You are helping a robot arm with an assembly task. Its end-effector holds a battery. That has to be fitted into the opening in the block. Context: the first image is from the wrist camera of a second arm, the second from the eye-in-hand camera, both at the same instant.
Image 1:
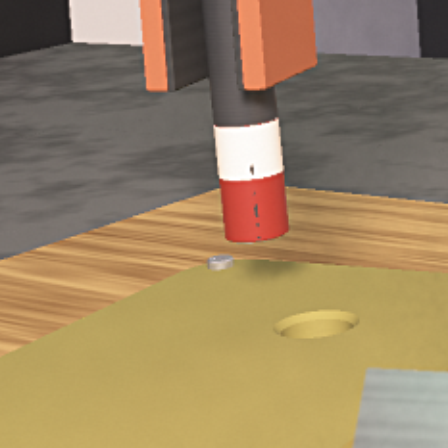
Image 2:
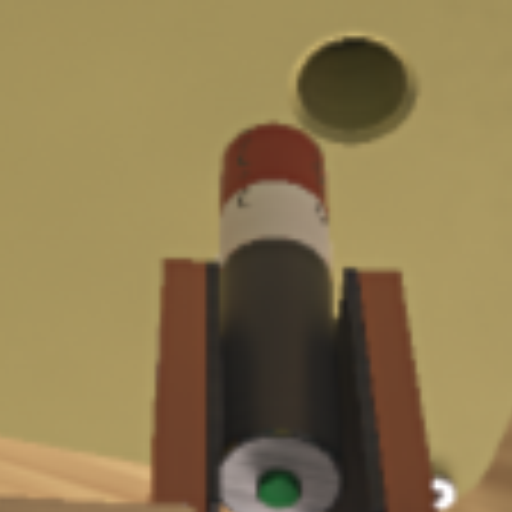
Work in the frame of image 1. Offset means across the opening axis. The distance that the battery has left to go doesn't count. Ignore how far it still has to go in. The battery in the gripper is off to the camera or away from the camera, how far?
Away from the camera, 3.6 mm.

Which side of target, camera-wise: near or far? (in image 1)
Far.

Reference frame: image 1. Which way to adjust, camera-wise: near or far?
Near.

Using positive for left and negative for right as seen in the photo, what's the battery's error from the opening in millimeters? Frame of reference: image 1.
+8.4 mm

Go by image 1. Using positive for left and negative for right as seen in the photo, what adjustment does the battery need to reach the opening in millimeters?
-8.4 mm

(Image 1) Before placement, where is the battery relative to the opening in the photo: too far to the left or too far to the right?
It's too far to the left.
